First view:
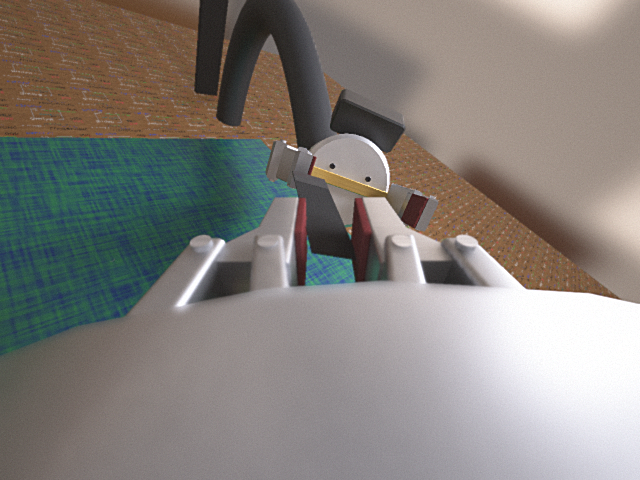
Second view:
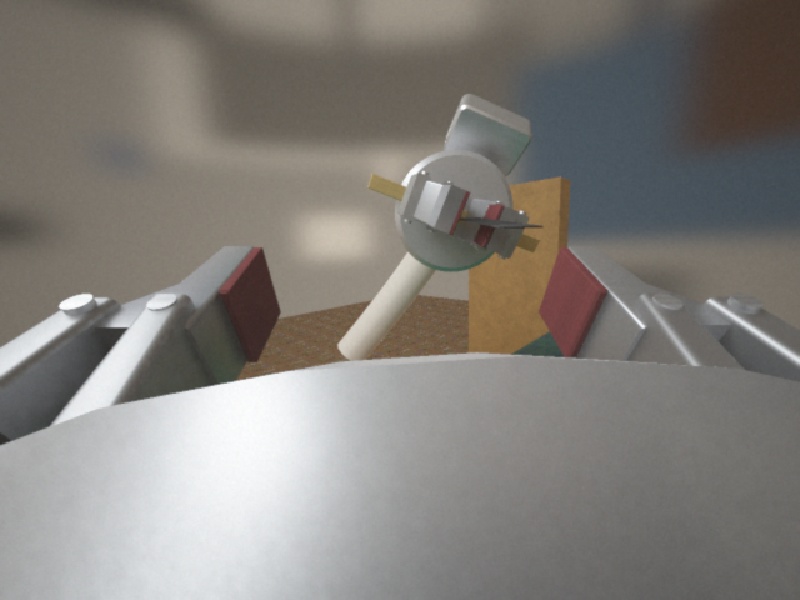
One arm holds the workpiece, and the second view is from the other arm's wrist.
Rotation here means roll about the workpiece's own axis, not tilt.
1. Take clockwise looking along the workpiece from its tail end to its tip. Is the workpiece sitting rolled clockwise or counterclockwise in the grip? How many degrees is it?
21° clockwise

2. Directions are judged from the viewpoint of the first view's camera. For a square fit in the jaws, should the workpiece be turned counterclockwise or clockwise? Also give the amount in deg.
21° counterclockwise
